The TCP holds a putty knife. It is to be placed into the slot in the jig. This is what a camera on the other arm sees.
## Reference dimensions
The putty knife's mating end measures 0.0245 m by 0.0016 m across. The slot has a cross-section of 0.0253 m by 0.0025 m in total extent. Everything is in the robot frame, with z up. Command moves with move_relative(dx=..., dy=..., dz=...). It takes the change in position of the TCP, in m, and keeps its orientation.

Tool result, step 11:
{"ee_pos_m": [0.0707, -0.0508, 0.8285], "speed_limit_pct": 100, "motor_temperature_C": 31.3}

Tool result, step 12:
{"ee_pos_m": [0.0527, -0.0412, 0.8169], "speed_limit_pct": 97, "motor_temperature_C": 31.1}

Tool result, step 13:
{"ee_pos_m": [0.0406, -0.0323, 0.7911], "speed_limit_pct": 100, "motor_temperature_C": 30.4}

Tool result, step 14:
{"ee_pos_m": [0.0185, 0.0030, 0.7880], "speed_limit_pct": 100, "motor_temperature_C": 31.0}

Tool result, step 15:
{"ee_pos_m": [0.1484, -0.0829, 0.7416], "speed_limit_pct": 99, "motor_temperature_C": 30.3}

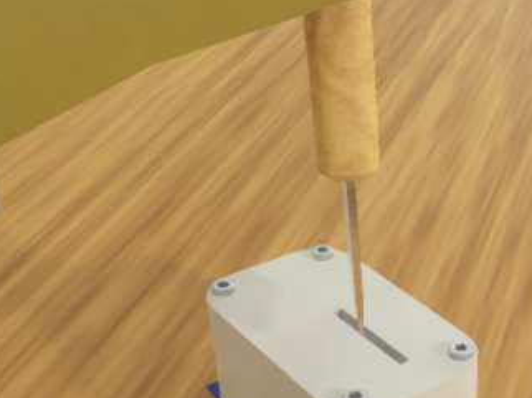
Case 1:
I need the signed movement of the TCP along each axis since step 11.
[0.0777, -0.0321, -0.0869]
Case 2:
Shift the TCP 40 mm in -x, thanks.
move_relative(dx=-0.0400, dy=0.0000, dz=0.0000)
